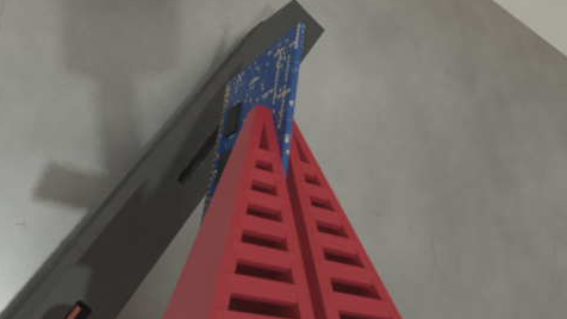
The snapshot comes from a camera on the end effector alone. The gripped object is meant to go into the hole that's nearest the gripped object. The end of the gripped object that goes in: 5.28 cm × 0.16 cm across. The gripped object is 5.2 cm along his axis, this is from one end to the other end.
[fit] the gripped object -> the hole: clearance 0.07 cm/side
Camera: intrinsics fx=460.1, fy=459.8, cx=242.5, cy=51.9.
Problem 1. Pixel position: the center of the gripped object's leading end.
[214, 160]
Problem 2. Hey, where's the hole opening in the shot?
[228, 120]
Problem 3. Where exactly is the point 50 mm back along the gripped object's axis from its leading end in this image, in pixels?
[286, 125]
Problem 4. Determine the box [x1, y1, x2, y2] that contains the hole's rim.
[176, 65, 271, 185]
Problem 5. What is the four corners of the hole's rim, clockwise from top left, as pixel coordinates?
[266, 65], [271, 70], [183, 185], [176, 179]
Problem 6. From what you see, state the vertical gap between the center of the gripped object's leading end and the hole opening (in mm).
7.1 mm
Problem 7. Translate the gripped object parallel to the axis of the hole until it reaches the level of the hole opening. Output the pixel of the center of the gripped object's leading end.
[206, 162]
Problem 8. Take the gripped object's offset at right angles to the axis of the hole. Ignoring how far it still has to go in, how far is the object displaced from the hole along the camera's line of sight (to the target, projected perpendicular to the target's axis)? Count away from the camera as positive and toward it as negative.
-12.5 mm
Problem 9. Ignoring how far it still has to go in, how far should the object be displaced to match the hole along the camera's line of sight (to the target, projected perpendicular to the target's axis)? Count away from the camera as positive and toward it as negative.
+12.5 mm
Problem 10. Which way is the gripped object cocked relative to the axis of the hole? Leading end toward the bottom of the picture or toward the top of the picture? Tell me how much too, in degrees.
Down, 4°
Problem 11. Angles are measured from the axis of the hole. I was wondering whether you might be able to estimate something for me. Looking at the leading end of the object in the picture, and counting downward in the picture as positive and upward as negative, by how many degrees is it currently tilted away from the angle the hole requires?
+4°
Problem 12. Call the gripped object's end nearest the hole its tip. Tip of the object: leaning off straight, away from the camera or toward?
Away
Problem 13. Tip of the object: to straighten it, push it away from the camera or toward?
Toward
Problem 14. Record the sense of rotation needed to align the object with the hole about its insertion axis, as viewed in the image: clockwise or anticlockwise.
clockwise
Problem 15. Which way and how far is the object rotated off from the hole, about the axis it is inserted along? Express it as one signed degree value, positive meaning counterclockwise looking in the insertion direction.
+26°
